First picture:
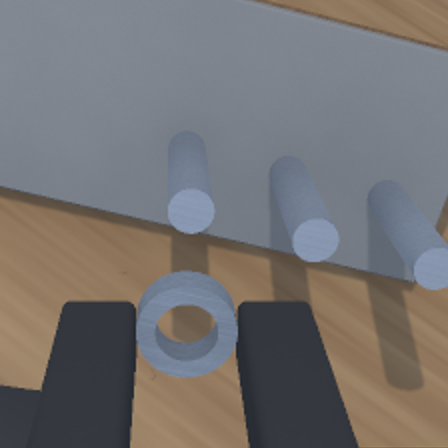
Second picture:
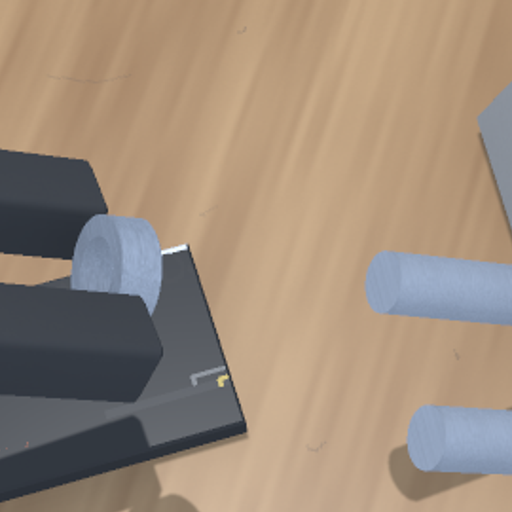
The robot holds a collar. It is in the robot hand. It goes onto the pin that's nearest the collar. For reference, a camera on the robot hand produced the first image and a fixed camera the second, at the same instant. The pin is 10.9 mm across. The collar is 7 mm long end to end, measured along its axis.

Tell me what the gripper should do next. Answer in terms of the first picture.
Move the collar 2.2 mm right and 5.5 mm towards the camera. Then guide it straight on.
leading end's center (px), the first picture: (186, 315)
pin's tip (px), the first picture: (191, 211)
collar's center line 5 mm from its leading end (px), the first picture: (186, 327)
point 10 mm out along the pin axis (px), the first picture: (192, 225)
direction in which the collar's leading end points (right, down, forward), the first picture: [0.00, -0.44, 0.90]
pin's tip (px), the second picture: (382, 282)
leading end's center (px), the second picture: (136, 274)
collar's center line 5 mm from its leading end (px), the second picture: (108, 272)
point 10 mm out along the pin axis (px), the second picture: (334, 277)
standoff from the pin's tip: 45.0 mm
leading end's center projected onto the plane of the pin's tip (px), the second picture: (364, 297)
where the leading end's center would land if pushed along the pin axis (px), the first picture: (182, 234)
